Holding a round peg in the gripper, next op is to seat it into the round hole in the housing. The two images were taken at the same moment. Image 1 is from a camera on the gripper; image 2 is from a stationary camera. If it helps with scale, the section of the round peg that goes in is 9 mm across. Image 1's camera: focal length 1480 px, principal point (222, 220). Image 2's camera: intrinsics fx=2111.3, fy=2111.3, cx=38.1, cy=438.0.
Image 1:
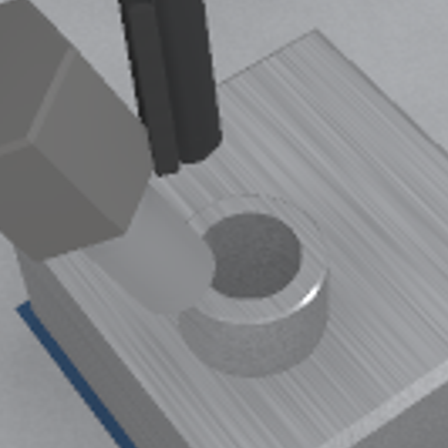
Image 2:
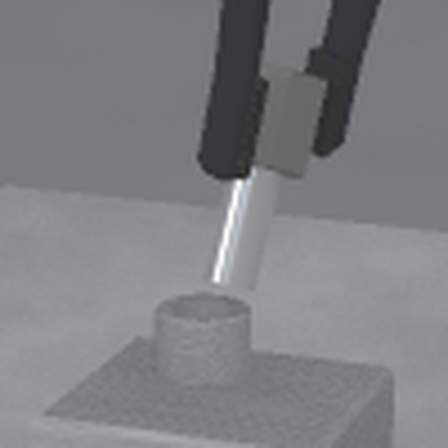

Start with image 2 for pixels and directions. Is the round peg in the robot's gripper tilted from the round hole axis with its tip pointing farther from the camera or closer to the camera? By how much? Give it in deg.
Closer, 17°
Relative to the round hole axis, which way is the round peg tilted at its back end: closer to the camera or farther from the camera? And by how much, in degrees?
Farther, 17°
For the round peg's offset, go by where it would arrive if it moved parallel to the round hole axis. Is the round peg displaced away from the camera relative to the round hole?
Yes
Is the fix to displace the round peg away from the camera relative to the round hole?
No
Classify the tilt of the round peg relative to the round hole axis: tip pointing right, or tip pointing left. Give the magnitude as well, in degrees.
Left, 13°
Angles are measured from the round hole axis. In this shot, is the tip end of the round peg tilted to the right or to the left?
It's tilted to the left.
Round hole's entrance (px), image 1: (249, 255)
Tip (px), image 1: (173, 273)
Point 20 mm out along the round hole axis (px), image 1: (241, 134)
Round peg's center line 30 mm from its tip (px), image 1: (25, 127)
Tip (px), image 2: (229, 285)
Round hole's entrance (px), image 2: (203, 307)
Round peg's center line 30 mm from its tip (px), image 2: (269, 114)
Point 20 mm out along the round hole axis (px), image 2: (203, 192)
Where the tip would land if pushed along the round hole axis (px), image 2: (229, 295)
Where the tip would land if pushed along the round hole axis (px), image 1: (174, 283)
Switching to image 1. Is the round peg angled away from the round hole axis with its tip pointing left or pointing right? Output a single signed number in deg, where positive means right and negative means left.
20
